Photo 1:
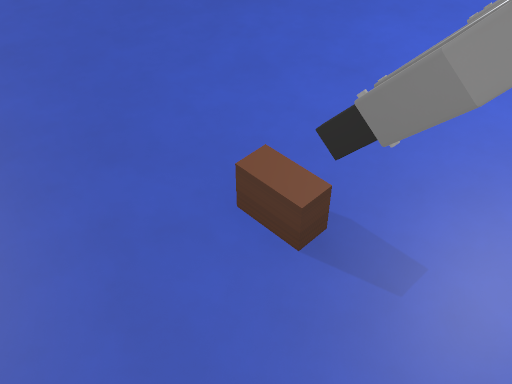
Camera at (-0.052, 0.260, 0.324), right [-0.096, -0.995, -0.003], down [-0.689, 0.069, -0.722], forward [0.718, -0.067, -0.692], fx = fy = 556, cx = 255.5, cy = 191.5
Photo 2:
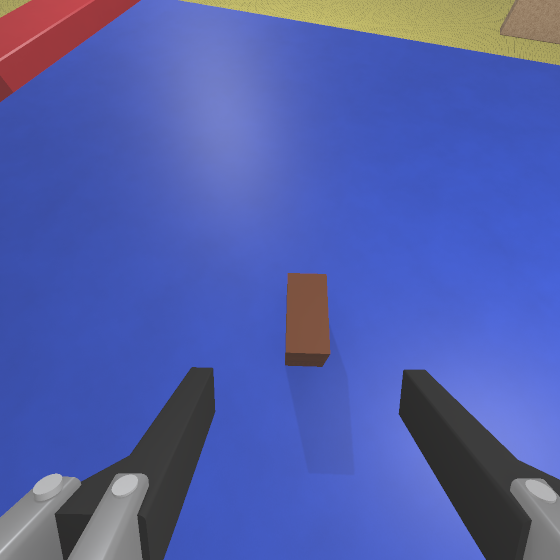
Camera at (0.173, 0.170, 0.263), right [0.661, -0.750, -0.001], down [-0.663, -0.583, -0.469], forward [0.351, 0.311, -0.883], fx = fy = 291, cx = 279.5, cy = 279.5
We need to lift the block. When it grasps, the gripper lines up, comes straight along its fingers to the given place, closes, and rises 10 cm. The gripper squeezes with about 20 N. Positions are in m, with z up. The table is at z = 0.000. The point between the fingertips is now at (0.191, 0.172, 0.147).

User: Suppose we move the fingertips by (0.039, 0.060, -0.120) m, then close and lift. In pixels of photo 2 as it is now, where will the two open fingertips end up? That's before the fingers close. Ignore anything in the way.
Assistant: (229, 323) and (311, 324)

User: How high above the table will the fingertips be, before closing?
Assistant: 0.027 m

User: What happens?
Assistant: A finger hits the block on the way in.

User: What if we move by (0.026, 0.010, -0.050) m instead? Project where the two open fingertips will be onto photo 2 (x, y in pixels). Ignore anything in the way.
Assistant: (254, 353) and (377, 355)

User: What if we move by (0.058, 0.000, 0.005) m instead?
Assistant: (311, 281) and (475, 283)
